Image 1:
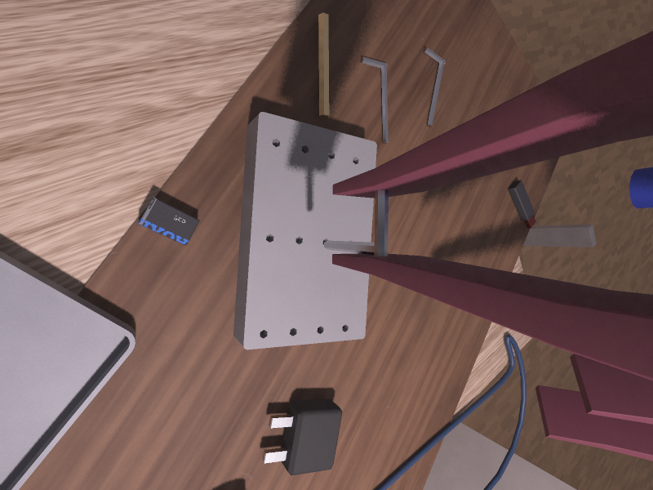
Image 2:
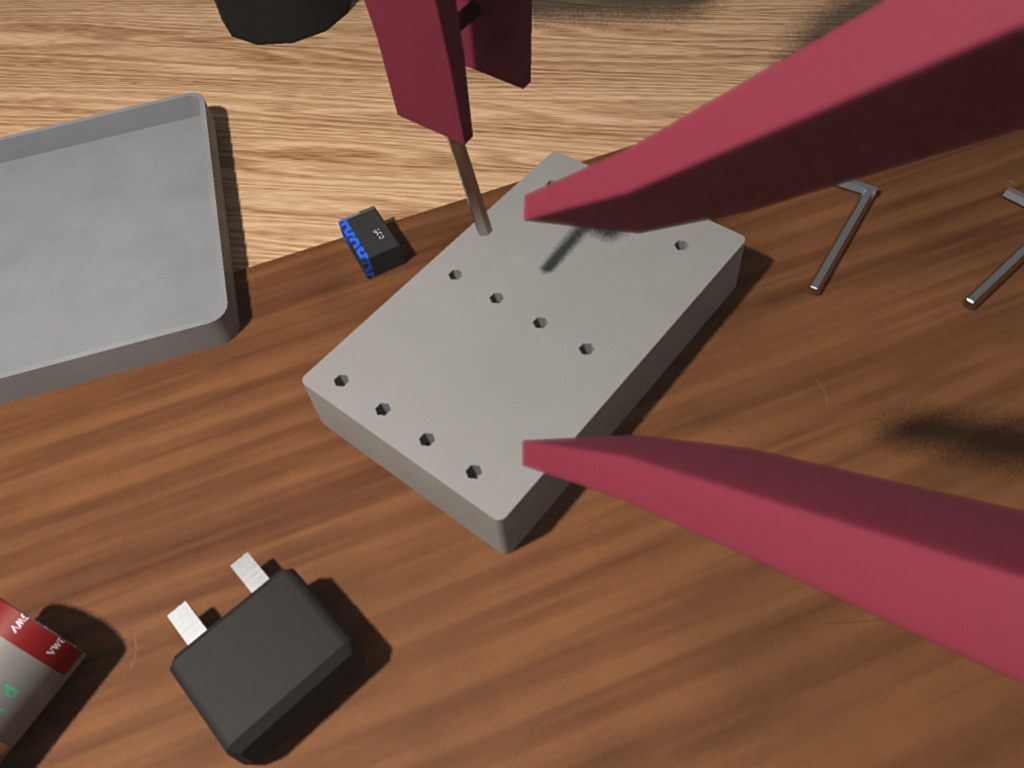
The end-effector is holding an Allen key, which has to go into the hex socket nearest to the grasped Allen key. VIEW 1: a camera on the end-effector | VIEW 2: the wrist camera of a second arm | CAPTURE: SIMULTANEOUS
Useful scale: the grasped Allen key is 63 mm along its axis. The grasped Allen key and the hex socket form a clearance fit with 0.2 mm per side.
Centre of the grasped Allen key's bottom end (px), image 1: (327,245)
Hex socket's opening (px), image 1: (299,240)
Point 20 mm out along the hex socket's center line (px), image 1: (313,240)
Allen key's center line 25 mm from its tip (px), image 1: (344,246)
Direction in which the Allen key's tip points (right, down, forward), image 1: [-0.32, -0.03, 0.95]
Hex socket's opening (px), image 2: (496,298)
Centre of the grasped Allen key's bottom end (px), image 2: (485,231)
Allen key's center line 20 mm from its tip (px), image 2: (468,179)
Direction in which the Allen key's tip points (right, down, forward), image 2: [0.24, 0.65, 0.72]
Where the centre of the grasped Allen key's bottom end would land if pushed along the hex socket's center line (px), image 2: (495,303)
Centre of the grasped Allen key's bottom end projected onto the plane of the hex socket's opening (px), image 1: (300,243)
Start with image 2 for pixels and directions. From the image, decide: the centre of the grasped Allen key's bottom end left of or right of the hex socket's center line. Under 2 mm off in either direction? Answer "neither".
neither
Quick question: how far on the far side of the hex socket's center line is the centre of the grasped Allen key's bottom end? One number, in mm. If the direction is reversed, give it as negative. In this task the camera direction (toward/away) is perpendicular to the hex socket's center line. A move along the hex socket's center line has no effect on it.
-2.4
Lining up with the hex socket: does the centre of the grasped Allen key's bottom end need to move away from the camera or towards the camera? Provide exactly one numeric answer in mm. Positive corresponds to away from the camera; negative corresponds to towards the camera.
2.4
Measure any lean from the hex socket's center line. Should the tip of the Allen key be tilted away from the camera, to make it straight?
Yes
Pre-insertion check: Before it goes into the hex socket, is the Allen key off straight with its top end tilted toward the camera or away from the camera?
Its top end is tilted 7.1° away from the camera.
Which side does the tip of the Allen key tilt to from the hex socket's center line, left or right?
Right
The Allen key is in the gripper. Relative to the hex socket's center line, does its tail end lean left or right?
Left
